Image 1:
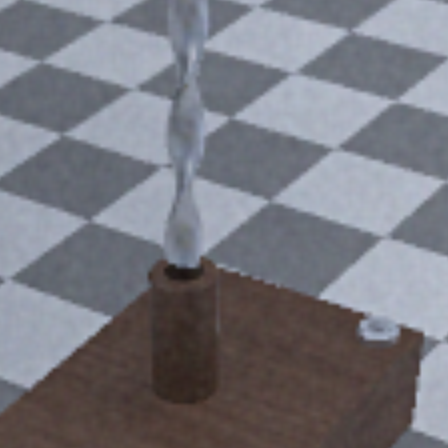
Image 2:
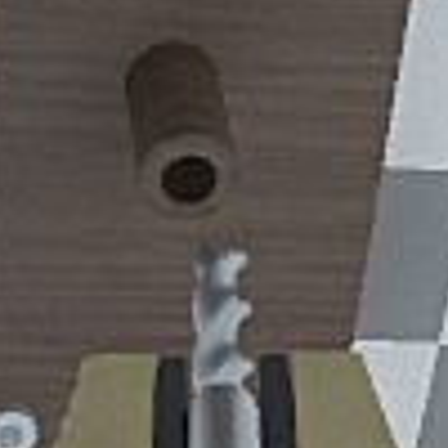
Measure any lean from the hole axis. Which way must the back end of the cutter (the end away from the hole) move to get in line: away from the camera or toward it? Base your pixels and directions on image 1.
Toward it
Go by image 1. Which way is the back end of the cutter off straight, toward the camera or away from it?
Away from the camera, by 17°.
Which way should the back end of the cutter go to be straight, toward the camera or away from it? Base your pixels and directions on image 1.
Toward the camera, by 17°.
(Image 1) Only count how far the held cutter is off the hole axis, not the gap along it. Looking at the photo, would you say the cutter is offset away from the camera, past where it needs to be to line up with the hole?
No
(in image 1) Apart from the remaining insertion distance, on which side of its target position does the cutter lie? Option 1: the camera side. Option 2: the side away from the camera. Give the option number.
1
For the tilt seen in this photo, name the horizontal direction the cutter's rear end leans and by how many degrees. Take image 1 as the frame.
Right, 2°
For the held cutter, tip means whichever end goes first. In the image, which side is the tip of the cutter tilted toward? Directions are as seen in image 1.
Left
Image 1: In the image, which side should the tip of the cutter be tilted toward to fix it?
Right
